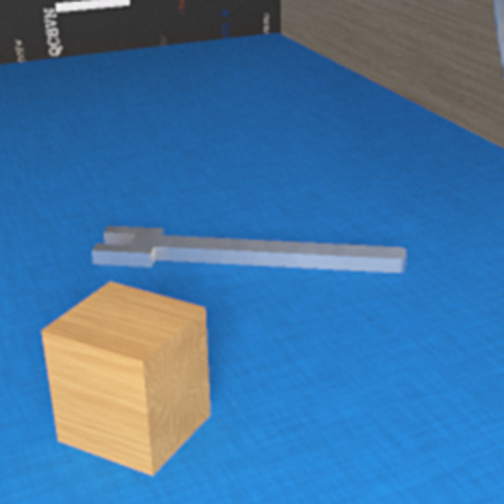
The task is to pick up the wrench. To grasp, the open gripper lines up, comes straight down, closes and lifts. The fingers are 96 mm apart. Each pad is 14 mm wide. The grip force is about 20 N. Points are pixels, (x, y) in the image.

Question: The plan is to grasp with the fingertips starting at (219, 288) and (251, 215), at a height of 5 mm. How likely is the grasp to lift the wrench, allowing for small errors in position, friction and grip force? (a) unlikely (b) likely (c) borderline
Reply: b
